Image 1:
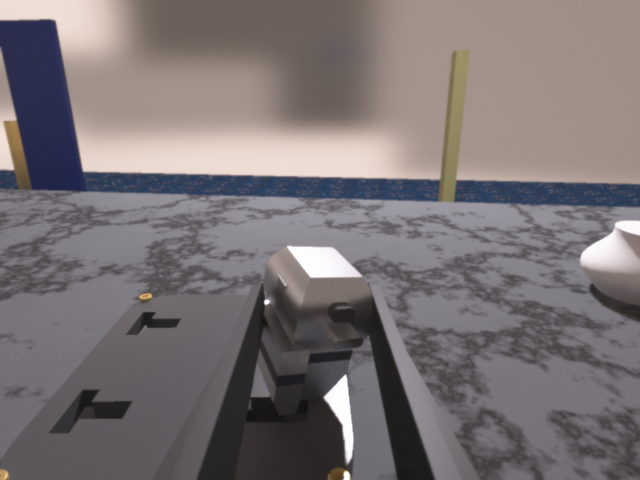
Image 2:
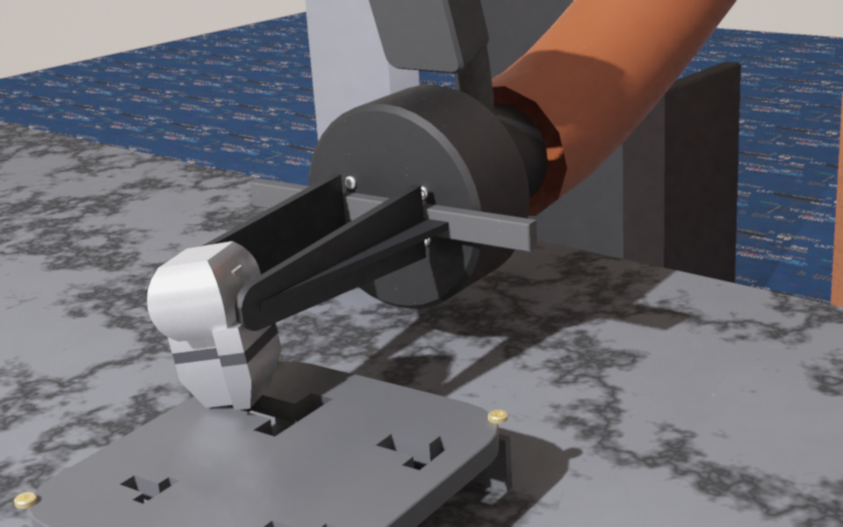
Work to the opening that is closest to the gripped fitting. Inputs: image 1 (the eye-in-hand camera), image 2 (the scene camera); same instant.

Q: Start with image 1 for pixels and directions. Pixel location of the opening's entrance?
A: [264, 409]

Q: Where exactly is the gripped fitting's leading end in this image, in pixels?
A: [296, 393]

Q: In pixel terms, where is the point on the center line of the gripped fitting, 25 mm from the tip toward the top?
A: [308, 332]

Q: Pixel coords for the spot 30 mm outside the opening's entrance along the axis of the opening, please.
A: [260, 332]

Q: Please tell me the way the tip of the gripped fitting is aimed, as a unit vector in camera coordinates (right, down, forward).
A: [-0.18, 0.93, 0.32]

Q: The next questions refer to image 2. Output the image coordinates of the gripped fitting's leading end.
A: [234, 400]

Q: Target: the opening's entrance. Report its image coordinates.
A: [270, 407]

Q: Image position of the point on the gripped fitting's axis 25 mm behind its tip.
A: [216, 329]

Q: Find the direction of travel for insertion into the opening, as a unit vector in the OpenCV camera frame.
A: [0.06, 0.94, 0.35]

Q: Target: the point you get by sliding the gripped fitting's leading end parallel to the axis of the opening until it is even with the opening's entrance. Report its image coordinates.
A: [235, 406]

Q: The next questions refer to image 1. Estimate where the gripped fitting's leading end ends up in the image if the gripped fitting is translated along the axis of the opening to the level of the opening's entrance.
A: [296, 398]

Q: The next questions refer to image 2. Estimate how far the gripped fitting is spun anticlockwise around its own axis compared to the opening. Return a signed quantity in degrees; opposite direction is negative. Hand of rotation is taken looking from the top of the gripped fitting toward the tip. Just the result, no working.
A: 22

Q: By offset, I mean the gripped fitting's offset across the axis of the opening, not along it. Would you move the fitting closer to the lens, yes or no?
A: Yes

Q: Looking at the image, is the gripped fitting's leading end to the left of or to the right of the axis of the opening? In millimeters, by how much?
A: Left, 11.3 mm

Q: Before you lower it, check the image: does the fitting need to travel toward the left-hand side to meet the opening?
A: No

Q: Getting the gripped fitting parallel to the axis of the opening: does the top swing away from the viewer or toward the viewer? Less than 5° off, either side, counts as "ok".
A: Toward

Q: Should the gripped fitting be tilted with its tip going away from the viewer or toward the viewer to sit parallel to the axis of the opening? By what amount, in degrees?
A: Away, 8°

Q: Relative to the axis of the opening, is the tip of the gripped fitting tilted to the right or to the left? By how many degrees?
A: Right, 7°

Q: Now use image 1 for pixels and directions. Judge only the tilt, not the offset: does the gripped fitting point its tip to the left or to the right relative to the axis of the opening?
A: Left
